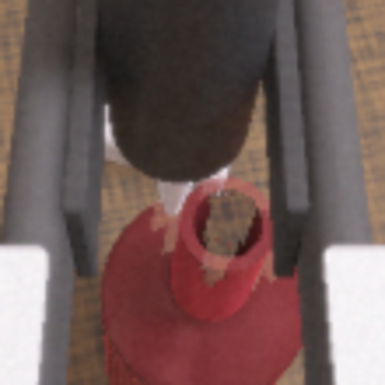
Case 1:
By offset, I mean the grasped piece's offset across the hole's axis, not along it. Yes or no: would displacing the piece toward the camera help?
No
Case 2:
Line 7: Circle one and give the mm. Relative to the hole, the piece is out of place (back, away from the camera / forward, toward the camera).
Forward, toward the camera, 2.6 mm
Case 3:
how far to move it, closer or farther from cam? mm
farther, 2.6 mm
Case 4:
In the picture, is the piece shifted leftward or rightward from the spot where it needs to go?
It's shifted leftward.
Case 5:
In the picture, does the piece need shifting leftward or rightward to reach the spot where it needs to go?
It needs shifting rightward.
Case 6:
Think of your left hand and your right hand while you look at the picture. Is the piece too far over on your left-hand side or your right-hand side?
It's too far over on the left-hand side.
